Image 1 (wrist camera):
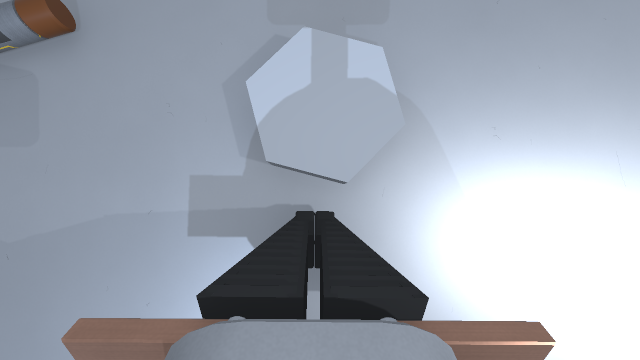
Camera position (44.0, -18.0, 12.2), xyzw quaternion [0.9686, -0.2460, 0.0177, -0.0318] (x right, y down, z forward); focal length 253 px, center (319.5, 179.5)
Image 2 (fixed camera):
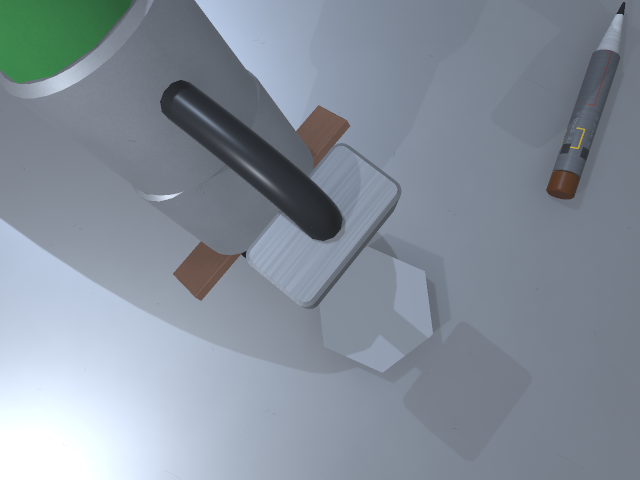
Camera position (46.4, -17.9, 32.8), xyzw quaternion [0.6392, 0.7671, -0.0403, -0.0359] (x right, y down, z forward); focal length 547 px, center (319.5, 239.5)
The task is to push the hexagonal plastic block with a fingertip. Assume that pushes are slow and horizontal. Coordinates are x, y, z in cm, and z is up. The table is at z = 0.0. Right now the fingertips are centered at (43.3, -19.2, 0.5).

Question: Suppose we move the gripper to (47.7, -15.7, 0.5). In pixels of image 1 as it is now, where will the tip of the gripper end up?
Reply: (360, 118)

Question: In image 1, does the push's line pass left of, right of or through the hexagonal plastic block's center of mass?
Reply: Right of it

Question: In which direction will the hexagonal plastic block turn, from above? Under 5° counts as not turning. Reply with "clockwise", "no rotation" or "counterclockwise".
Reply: counterclockwise

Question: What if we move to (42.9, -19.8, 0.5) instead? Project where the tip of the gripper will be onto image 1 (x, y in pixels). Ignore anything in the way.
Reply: (311, 243)

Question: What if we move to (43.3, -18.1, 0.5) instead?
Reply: (303, 206)
